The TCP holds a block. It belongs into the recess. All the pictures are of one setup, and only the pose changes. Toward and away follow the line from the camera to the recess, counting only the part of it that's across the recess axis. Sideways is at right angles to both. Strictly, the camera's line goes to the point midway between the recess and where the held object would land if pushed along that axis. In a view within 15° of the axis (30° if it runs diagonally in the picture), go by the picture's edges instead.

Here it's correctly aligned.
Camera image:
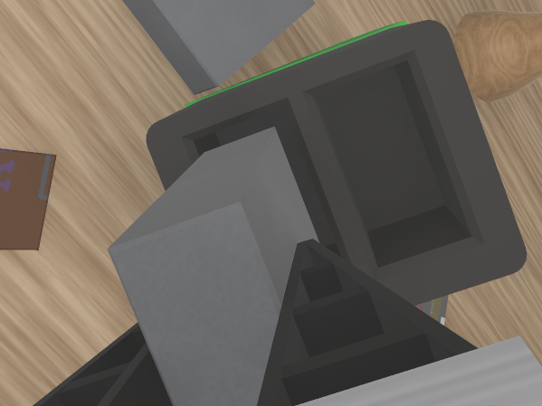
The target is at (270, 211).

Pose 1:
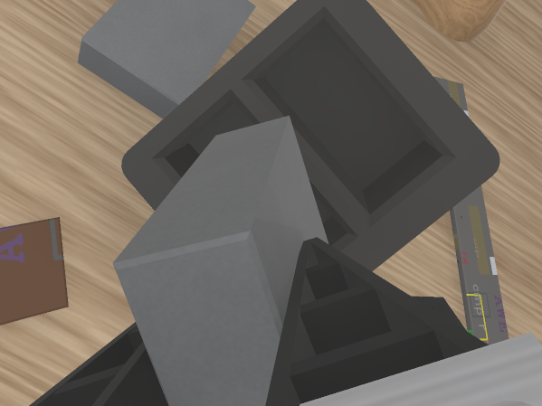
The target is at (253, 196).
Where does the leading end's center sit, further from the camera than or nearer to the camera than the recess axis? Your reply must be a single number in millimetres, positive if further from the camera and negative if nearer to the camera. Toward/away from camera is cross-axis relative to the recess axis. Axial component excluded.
-4.3
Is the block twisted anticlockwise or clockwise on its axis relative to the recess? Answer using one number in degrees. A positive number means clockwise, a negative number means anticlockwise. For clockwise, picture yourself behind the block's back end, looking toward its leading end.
25
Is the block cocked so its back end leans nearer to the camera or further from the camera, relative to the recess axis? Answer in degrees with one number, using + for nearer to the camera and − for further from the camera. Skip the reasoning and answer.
-7
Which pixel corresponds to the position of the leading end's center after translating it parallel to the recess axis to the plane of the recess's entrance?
(281, 192)
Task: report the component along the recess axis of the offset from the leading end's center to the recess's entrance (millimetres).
9.4

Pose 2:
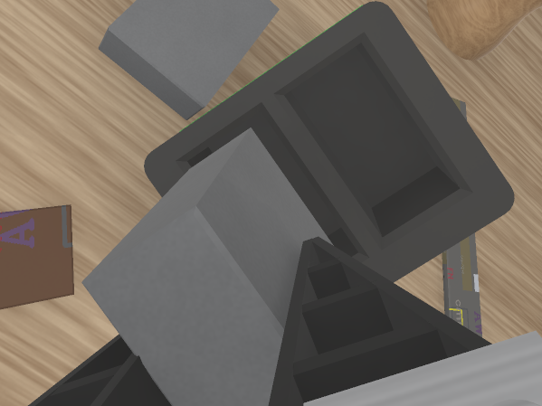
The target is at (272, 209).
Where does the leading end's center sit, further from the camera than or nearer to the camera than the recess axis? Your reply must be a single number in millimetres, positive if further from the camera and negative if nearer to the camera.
-2.5
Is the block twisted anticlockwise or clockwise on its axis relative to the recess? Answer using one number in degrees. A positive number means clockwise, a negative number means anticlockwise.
0
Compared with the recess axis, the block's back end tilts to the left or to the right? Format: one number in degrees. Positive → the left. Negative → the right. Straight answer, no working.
0
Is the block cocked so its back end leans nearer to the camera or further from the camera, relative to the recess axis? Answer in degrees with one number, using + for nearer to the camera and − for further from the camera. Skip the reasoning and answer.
0
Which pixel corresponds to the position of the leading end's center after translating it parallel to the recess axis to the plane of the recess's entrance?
(272, 200)
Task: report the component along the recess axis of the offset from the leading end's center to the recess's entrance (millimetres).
11.7

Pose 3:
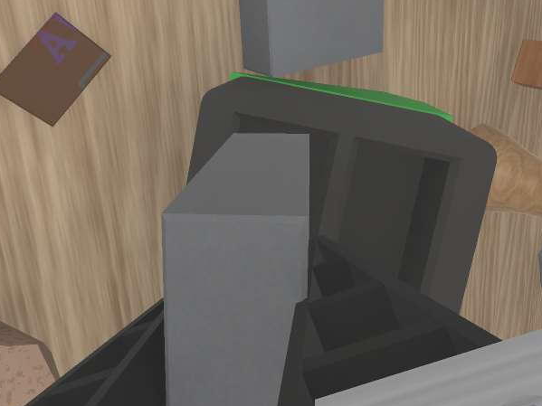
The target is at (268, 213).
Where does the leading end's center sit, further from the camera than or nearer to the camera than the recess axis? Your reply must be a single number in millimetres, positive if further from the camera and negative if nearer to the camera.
-4.3
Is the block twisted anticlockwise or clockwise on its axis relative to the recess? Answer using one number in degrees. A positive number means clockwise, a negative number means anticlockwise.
-11
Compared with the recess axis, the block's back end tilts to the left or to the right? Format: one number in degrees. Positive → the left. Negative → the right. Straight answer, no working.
0
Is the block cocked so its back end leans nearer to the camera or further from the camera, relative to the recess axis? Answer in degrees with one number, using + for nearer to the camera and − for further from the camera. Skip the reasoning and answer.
0
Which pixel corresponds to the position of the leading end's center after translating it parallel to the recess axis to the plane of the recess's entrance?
(275, 199)
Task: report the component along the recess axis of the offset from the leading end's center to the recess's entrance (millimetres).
11.5

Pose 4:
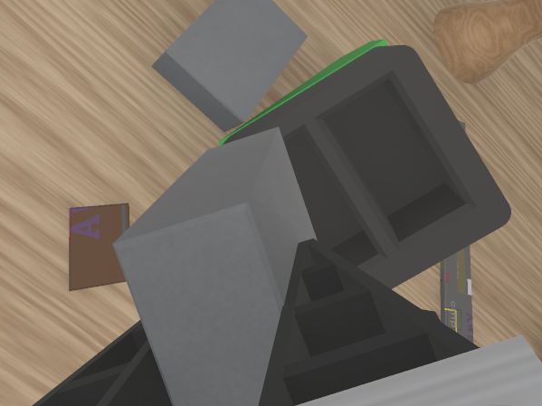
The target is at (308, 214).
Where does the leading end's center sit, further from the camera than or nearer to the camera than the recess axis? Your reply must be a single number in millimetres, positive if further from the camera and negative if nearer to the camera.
-11.4
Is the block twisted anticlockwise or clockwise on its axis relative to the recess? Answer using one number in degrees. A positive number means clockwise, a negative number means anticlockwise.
13
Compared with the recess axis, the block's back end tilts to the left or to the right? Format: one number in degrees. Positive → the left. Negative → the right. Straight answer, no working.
1
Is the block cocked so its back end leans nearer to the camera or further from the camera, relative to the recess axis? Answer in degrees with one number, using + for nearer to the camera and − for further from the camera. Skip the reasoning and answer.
-1
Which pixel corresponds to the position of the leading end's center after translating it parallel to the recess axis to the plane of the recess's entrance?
(278, 177)
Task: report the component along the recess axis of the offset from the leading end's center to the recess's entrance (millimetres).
35.6

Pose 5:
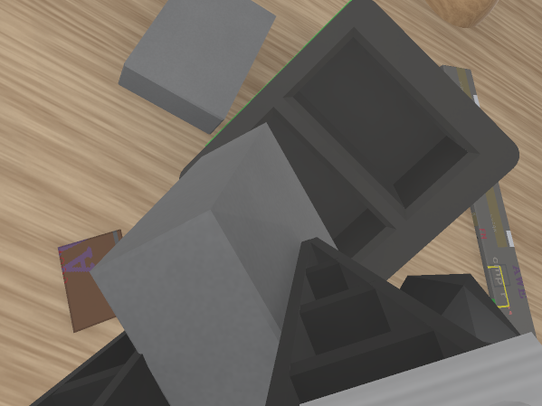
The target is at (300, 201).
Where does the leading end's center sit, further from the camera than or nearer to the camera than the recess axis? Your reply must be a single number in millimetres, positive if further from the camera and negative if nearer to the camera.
-5.0
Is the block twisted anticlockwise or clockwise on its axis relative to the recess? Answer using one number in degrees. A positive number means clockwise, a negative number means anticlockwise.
16
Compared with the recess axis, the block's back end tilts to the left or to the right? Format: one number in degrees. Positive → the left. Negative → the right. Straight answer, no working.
1
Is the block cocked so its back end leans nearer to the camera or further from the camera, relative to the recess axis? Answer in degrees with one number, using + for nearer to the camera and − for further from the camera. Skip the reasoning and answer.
-1
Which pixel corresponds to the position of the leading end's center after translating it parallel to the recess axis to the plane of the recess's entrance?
(282, 181)
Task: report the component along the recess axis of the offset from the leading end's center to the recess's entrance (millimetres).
24.4
